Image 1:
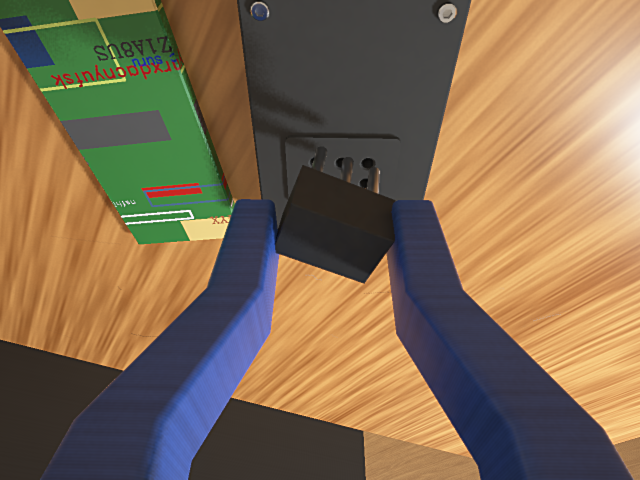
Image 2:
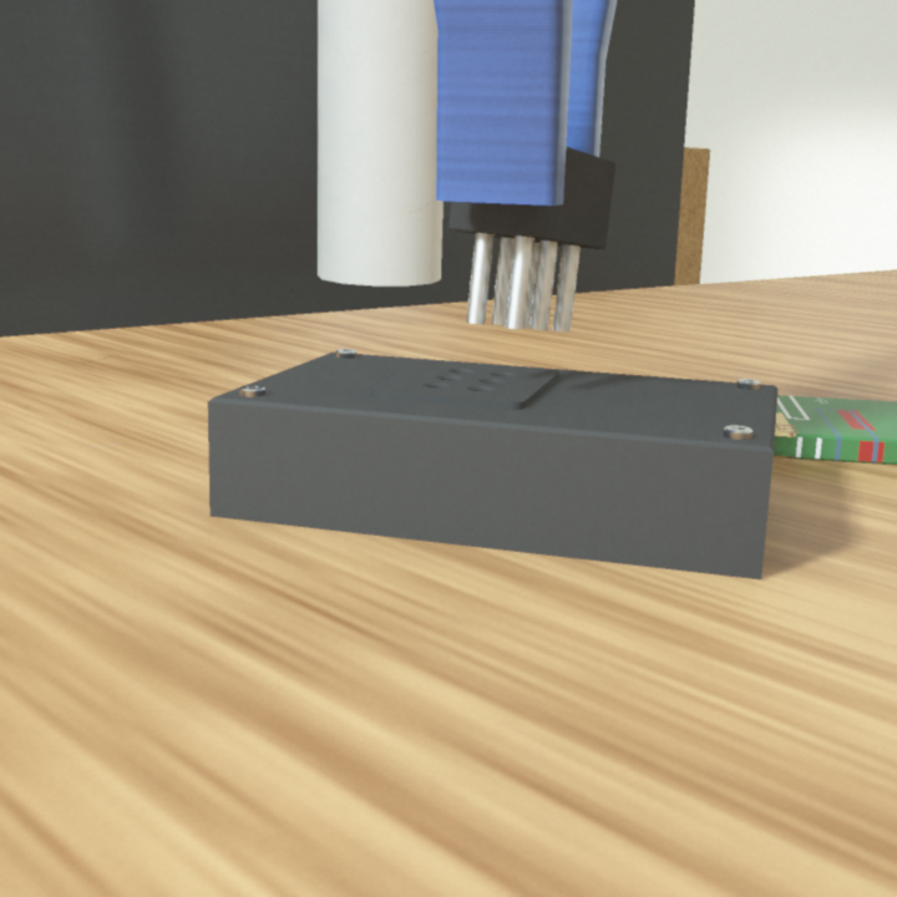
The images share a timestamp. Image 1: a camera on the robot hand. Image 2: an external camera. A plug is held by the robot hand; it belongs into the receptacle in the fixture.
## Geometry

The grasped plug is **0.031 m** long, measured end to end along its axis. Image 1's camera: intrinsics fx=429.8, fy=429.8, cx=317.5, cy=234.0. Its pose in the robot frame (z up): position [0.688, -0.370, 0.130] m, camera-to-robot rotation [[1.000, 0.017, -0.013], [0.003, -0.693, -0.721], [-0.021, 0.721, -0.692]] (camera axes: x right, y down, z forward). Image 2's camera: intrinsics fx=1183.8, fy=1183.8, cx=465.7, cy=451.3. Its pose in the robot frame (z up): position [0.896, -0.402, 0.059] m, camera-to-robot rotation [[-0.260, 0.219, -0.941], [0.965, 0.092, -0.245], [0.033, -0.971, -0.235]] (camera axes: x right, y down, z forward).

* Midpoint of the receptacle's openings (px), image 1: [341, 173]
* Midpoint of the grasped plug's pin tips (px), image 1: [342, 172]
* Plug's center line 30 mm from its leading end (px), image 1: [330, 245]
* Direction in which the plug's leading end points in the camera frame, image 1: [0.14, -0.68, 0.72]
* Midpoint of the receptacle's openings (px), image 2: [470, 379]
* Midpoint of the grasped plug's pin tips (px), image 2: [519, 327]
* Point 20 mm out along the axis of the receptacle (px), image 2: [474, 267]
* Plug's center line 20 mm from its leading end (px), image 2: [532, 212]
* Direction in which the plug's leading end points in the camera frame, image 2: [-0.11, 0.98, 0.14]
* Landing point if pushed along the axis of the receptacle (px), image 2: [516, 383]
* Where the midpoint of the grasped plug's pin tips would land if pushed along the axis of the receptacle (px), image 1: [342, 151]

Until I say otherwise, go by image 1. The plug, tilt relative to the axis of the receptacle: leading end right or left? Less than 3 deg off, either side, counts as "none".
Right

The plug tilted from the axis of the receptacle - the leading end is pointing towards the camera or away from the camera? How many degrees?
Away, 3 deg

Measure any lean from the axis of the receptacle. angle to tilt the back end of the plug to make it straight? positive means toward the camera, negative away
-3°

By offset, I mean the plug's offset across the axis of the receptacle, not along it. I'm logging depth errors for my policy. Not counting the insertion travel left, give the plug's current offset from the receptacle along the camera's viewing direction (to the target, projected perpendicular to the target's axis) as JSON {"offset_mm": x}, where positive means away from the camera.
{"offset_mm": -8.4}

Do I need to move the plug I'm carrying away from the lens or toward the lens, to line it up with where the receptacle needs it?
I need to move it away from the lens.

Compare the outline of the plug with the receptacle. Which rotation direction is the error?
Clockwise

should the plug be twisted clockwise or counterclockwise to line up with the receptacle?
counterclockwise

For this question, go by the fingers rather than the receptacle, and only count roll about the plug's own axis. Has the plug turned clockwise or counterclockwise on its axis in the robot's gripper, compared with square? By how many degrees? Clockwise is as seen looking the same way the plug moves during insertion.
Clockwise, 21 deg

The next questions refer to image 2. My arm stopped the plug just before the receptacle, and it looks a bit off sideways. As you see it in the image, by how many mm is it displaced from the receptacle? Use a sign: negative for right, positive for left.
-8.2 mm
